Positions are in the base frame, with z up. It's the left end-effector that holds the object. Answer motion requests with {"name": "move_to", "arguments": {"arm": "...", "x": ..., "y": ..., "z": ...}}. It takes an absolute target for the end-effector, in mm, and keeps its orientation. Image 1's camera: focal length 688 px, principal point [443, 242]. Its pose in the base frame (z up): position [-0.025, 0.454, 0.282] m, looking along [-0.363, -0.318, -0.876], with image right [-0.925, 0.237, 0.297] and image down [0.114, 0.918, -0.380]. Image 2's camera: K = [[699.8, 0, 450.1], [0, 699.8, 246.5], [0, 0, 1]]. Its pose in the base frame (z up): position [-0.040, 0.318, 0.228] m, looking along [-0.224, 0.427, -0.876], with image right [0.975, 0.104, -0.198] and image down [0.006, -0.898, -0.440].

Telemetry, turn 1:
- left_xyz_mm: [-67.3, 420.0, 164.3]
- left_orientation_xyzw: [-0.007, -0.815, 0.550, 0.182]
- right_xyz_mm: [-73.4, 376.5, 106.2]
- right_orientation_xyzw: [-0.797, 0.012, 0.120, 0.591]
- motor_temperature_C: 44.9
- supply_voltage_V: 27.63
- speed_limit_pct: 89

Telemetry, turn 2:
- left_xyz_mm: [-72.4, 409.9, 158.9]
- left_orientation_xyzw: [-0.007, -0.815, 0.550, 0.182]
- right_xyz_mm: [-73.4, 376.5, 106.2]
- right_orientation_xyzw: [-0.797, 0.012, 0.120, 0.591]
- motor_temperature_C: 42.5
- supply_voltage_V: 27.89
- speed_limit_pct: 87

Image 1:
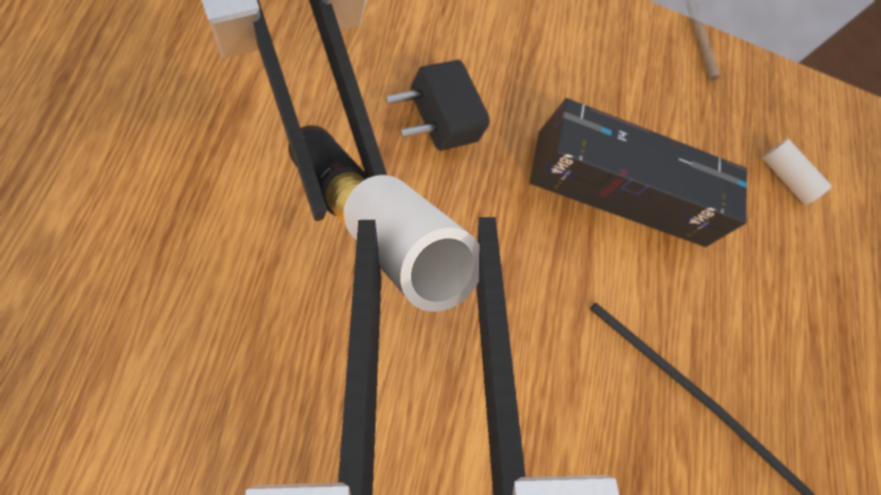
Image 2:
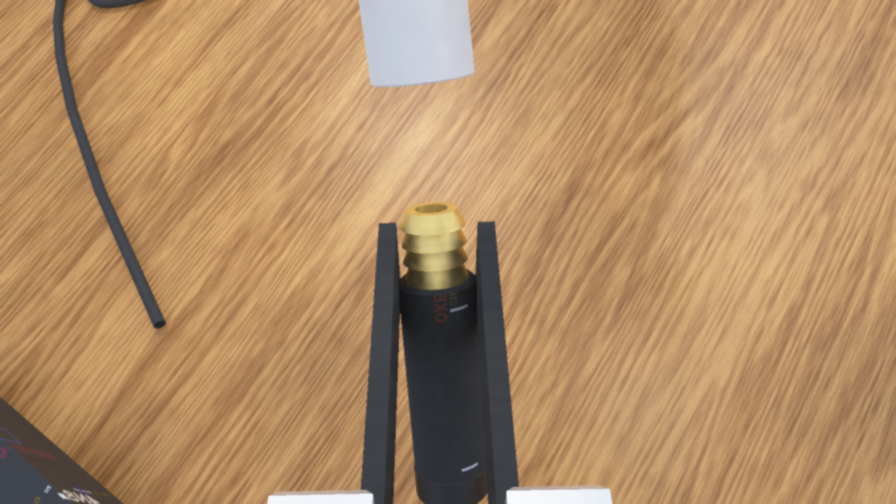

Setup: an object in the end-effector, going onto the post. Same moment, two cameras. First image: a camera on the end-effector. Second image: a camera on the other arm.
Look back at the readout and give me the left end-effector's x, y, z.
[-72.4, 409.9, 158.9]

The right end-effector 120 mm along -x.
{"name": "move_to", "arguments": {"arm": "right", "x": -193.4, "y": 376.5, "z": 106.2}}

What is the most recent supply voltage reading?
27.89 V

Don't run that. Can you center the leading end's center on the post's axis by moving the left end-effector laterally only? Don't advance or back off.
{"name": "move_to", "arguments": {"arm": "left", "x": -75.2, "y": 416.6, "z": 152.1}}
